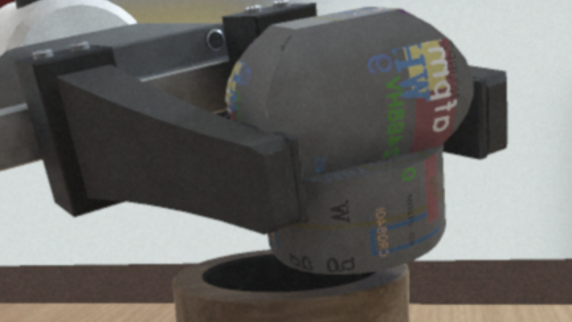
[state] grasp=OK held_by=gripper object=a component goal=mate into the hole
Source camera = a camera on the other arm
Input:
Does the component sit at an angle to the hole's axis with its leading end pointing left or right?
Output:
Right
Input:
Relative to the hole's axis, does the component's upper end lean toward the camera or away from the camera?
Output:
Toward
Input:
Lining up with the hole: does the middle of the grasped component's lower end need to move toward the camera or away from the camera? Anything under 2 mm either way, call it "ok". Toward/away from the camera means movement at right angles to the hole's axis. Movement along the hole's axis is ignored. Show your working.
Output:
Leading end at [356, 238], hole at [289, 269]
Gap along the axis ≈ 6.0 mm
Pushed straight in, it lands at [357, 272]
Its miss has a component of 5.8 px toward the camera
Scale that way ≈ 1.26 px/mm
Offset = 5.8 / 1.26 = 4.6 mm
So: Away
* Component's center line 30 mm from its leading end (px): [338, 60]
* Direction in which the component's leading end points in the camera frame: [0.15, 0.89, 0.42]
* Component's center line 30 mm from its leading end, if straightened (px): [350, 57]
